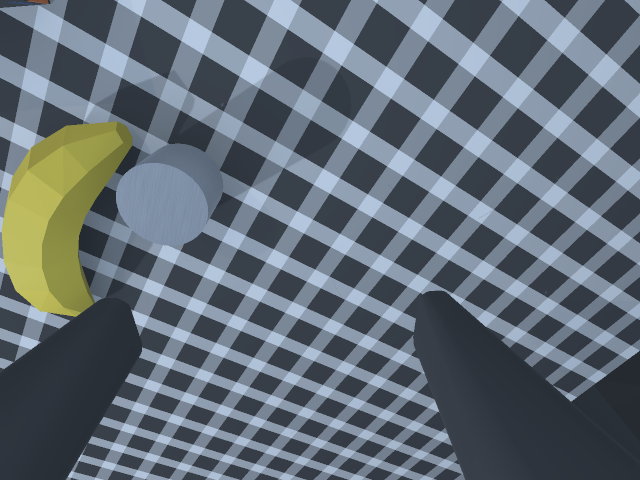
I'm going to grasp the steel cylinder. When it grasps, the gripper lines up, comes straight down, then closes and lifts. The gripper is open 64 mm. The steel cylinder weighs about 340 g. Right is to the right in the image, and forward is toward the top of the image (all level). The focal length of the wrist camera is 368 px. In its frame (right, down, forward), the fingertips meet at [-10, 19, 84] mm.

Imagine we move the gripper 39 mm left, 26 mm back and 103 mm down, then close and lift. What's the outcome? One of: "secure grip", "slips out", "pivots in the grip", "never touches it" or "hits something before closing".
hits something before closing
